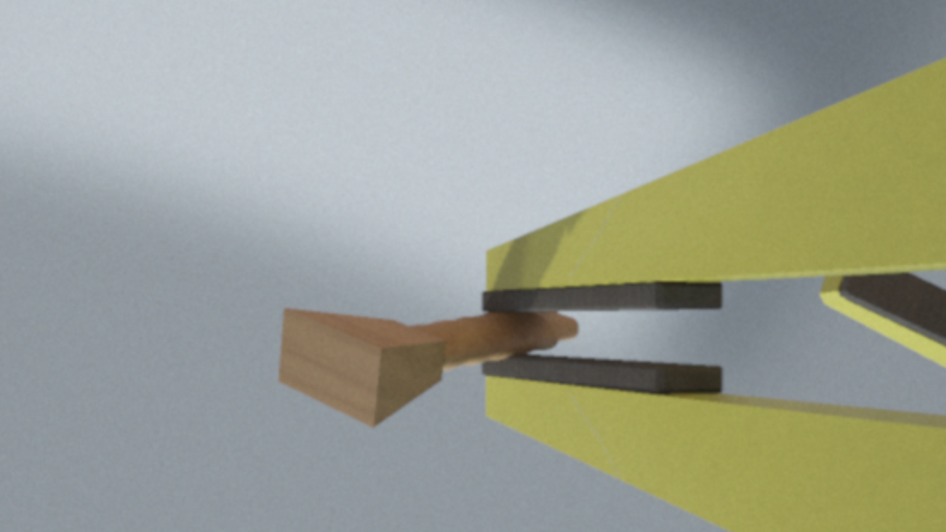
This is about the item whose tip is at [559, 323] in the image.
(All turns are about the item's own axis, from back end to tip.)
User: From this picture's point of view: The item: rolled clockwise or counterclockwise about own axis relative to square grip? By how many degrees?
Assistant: 15 deg clockwise
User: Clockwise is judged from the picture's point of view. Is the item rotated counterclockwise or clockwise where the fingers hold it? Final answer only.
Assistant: Clockwise
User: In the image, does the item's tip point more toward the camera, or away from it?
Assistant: Away
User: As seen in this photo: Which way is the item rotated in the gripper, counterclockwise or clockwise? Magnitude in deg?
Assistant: 15 deg clockwise
